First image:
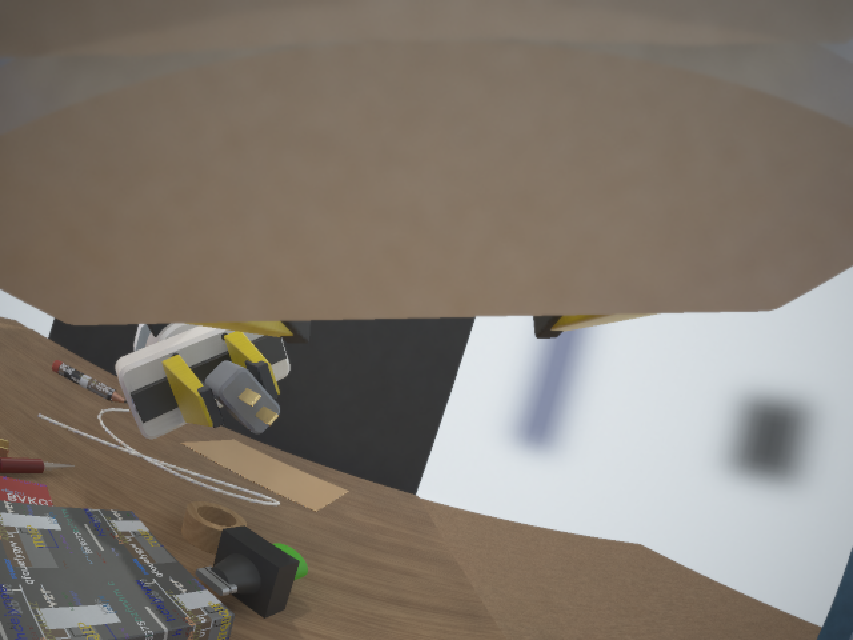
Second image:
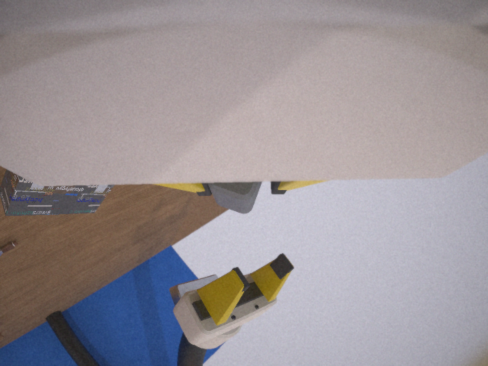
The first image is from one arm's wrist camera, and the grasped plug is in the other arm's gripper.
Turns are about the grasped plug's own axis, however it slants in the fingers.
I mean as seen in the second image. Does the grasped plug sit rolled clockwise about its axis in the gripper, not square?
Yes
